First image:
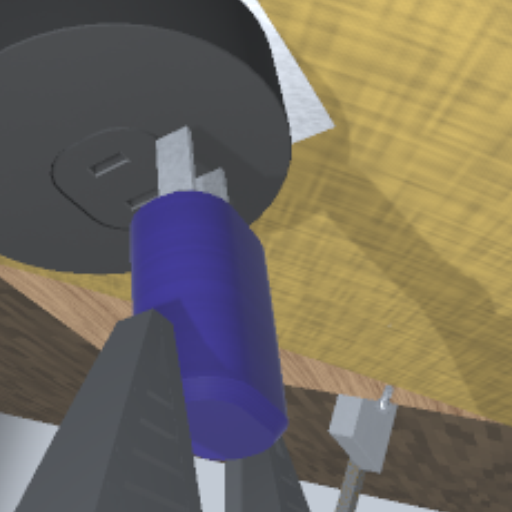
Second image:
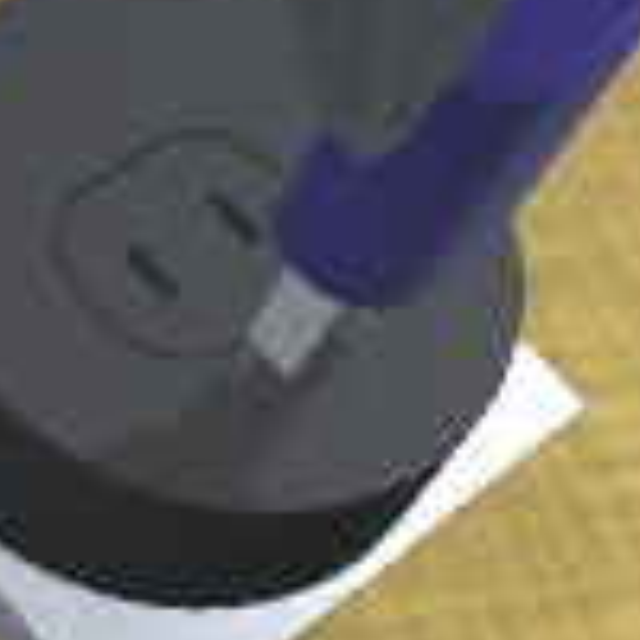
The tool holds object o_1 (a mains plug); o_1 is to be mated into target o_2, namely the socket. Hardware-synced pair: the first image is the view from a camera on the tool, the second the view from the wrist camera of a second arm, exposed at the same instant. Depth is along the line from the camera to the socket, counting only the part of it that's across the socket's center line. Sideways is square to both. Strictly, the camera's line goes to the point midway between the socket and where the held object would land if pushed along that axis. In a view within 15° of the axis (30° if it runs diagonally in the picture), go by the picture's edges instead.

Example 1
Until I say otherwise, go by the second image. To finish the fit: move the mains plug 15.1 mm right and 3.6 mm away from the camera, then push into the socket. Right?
Not yet. That move goes the wrong way. Move the mains plug 15.1 mm left and 3.6 mm away from the camera. Then slide it straight in.
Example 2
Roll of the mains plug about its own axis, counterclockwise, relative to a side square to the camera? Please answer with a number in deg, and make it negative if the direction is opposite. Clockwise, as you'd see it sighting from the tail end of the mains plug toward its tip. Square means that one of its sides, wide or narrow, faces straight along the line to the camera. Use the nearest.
-17
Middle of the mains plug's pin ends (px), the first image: (191, 155)
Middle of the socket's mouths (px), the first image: (126, 182)
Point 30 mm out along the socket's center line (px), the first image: (133, 311)
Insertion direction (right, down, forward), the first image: [-0.09, -0.92, 0.37]
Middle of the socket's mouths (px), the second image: (193, 243)
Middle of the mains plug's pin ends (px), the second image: (311, 326)
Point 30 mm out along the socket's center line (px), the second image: (283, 74)
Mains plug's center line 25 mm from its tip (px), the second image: (403, 188)
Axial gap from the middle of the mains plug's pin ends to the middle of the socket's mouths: 2.7 mm
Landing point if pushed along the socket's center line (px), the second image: (303, 339)
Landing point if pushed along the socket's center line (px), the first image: (189, 145)
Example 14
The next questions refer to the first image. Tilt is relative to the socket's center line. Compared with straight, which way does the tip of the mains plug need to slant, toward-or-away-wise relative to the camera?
Toward the camera
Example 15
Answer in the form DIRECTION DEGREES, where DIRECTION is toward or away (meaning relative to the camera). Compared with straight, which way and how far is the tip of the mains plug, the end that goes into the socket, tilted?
away 2
